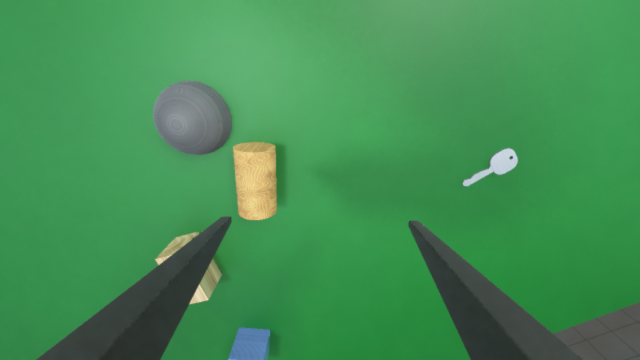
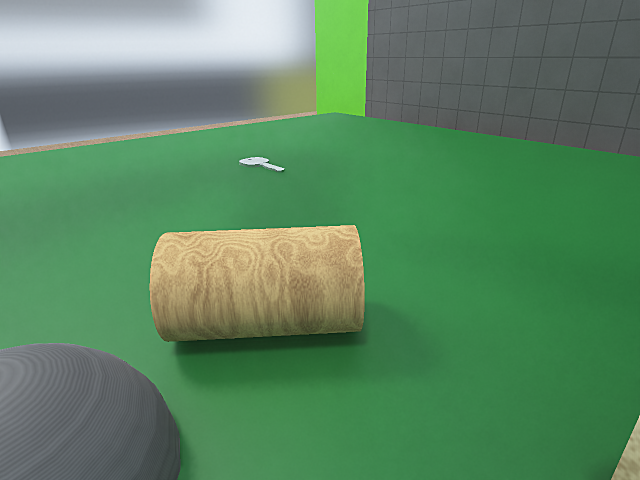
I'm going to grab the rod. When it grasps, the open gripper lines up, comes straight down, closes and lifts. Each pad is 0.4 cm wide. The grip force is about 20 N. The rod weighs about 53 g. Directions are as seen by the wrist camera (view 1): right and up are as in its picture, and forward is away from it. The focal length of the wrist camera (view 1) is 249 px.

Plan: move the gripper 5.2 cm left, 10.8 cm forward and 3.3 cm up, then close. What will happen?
It's held firmly, and lifts cleanly.

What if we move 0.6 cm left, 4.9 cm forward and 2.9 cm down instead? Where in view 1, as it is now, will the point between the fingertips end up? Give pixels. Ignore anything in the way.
(312, 247)

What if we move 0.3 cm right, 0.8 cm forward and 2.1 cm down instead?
(324, 252)

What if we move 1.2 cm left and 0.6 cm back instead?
(299, 222)

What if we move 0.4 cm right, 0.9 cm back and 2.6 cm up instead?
(327, 176)

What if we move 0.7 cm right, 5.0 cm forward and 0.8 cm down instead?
(329, 220)

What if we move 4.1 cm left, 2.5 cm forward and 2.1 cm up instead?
(259, 184)

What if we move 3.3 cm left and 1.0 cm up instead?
(264, 203)

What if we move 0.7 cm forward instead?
(319, 219)
